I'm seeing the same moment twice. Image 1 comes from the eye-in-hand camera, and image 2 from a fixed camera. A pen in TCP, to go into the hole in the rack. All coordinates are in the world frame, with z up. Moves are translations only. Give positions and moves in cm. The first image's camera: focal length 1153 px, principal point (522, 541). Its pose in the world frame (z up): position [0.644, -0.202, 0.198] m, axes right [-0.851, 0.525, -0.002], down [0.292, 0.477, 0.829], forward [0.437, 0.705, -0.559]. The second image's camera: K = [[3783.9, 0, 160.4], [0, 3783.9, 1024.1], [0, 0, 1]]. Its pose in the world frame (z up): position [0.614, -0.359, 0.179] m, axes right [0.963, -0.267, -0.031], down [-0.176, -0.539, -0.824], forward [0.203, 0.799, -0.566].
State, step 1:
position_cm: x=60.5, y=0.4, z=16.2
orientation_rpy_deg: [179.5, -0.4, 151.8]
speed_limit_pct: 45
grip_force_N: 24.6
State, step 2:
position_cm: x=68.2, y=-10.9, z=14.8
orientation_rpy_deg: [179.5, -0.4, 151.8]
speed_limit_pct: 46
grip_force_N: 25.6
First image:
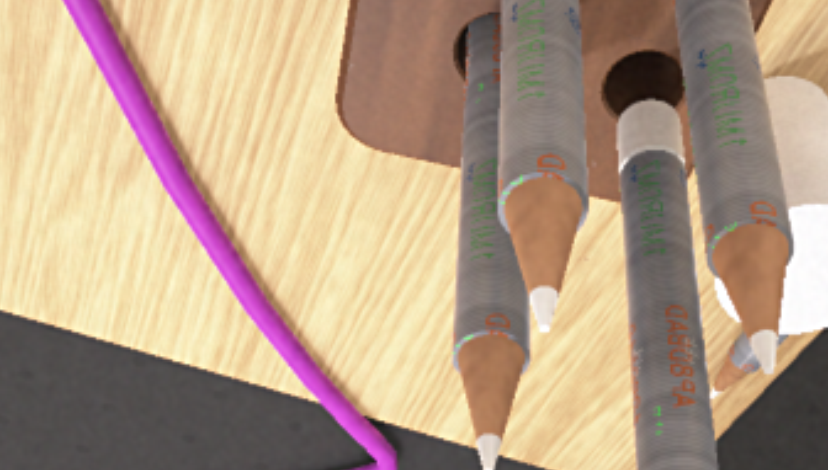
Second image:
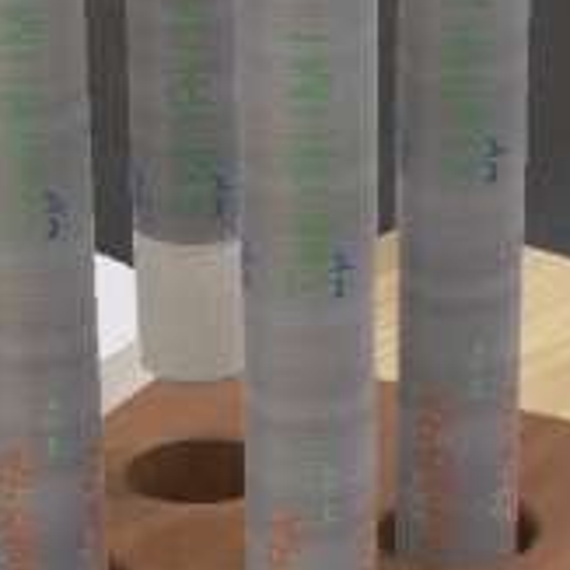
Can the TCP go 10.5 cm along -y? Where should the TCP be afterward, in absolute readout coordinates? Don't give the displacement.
x=68.2, y=-21.4, z=14.8
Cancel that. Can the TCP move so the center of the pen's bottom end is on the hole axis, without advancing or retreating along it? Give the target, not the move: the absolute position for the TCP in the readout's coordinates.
x=68.2, y=-10.9, z=14.8
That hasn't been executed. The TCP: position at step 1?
x=60.5, y=0.4, z=16.2
